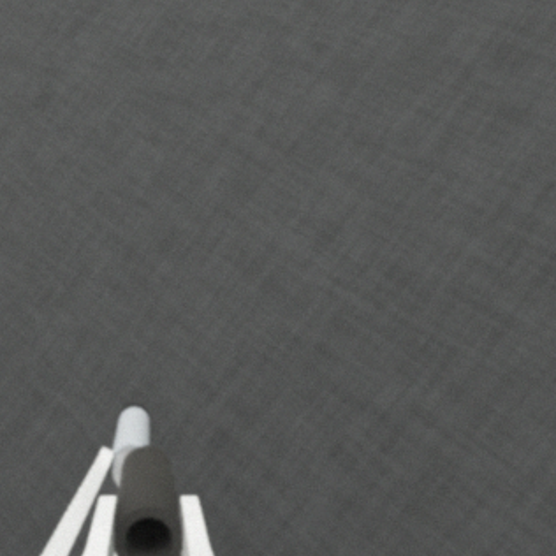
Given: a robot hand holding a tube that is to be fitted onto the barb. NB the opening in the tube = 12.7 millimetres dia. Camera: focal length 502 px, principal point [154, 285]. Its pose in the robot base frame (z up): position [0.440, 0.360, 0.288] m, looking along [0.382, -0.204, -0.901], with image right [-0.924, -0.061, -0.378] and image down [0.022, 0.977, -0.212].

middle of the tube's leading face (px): [146, 470]
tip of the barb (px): [128, 477]
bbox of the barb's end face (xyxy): [115, 464, 141, 490]
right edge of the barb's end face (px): [141, 478]
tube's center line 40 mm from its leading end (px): [148, 526]
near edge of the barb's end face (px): [129, 464]
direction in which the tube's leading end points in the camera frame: [-0.03, -0.01, 1.00]
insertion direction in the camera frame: [-0.01, -0.03, 1.00]
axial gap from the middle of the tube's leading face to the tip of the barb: 4.9 mm
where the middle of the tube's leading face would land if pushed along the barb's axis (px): [146, 465]
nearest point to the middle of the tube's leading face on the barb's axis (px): [128, 483]

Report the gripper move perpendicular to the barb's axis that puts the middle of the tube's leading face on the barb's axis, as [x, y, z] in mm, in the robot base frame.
[6.3, 4.9, 1.5]

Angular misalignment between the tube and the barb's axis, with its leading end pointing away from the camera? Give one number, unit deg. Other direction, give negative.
+1

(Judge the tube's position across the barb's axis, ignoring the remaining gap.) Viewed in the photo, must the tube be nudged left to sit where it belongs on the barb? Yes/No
Yes

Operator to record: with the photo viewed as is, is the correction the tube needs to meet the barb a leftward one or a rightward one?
Leftward

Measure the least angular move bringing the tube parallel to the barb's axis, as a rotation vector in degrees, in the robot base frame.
[-1, 1, -1]

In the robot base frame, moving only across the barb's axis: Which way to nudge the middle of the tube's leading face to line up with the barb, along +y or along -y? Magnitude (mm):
+y, 4.9 mm

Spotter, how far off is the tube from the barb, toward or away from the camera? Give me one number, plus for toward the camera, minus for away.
+5.0 mm

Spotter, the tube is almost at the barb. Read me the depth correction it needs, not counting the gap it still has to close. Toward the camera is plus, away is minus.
-5.0 mm

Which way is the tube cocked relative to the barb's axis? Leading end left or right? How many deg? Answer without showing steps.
left, 1 degree

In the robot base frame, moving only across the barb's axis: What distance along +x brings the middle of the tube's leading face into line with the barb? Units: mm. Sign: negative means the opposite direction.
+6.3
